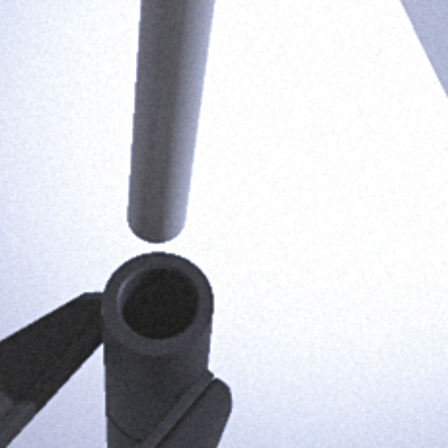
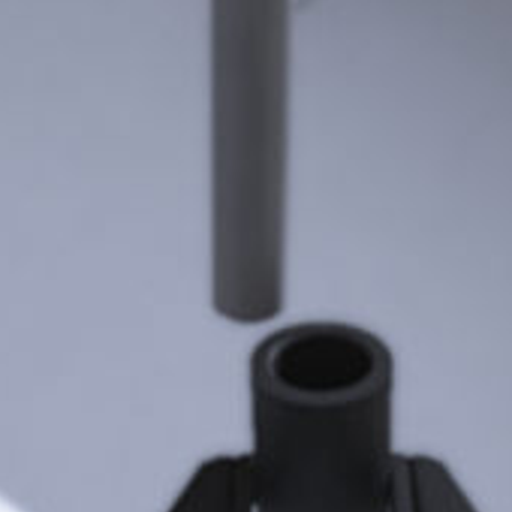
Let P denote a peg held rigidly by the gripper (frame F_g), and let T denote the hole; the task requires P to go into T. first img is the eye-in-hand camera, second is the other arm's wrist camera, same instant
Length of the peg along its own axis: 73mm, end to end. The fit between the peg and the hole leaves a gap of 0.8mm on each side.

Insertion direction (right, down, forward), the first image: [-0.07, 0.64, 0.76]
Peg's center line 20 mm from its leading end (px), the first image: [165, 124]
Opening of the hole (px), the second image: [321, 360]
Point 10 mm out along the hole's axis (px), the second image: [320, 258]
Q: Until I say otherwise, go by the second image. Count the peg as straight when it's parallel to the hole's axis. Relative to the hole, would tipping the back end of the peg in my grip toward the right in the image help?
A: No
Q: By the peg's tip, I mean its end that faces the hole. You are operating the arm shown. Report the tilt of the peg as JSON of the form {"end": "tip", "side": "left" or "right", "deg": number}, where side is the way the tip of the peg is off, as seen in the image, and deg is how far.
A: {"end": "tip", "side": "left", "deg": 2}
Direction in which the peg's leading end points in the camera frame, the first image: [-0.11, 0.62, 0.78]
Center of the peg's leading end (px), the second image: [248, 306]
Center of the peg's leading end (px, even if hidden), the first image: [156, 218]
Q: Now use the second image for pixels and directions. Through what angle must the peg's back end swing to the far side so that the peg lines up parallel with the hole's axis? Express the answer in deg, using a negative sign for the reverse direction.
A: 0
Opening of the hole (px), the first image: [158, 301]
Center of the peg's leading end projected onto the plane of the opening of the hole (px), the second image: [249, 311]
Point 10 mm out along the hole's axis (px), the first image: [159, 257]
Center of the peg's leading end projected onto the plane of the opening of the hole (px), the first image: [156, 221]
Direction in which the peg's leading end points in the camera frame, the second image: [-0.04, 0.86, 0.51]
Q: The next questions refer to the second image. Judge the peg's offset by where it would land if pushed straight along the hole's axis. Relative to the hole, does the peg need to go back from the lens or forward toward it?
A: Forward toward the lens, 7.8 mm.
